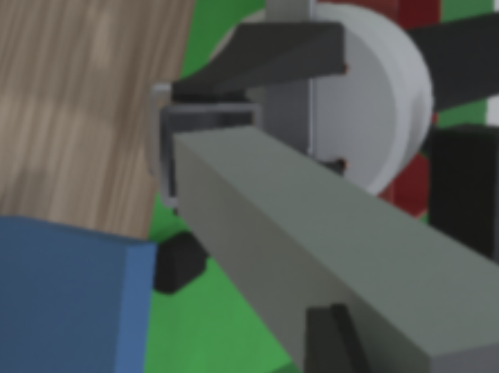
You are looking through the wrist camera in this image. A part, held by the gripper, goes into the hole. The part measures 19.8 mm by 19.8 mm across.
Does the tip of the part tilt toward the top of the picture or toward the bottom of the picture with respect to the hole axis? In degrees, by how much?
3° up
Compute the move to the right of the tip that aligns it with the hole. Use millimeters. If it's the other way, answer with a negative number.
0.4
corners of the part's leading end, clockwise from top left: [173, 134], [251, 125], [254, 203], [177, 213]
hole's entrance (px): [211, 155]
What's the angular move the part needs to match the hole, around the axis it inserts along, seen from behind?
3 degrees clockwise
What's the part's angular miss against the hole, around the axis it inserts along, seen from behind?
3 degrees counterclockwise
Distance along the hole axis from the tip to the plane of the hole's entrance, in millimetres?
Can't tell exactly from nearly end-on: roughly 0 to 15 mm. A side view would settle it.
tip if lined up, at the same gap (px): [216, 162]
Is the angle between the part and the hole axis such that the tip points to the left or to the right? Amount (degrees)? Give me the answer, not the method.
9° left
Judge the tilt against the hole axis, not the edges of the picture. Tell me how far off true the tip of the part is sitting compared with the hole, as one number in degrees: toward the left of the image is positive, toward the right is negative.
9°
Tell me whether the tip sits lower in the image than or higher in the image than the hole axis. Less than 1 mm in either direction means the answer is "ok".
lower
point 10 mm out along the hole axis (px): [217, 163]
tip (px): [214, 169]
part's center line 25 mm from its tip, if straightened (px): [232, 194]
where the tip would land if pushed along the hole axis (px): [209, 162]
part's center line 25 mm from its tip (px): [250, 199]
